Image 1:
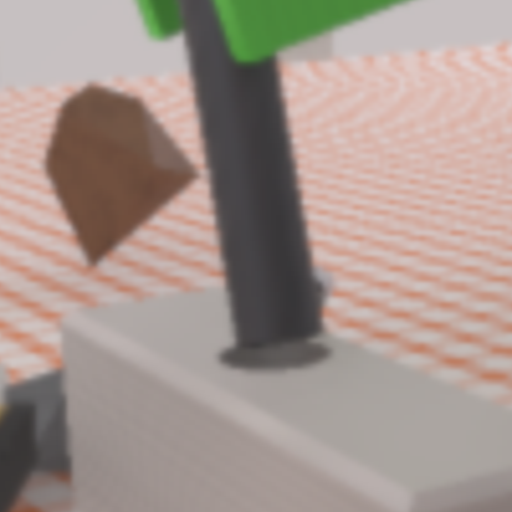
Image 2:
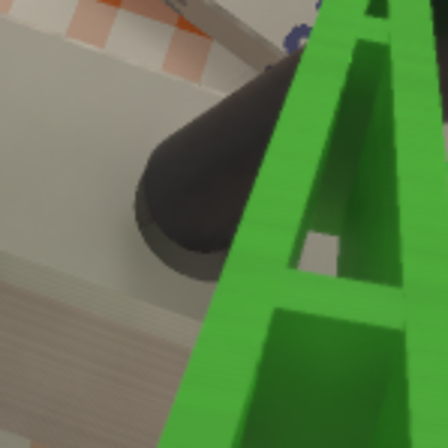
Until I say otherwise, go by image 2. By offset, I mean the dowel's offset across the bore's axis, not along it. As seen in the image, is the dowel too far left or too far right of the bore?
Too far left

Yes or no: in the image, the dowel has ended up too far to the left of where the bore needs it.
Yes

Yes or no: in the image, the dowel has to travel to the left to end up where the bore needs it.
No

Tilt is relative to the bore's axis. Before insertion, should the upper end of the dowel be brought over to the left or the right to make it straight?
left

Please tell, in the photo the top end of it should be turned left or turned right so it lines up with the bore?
left

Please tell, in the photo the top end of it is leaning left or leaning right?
right
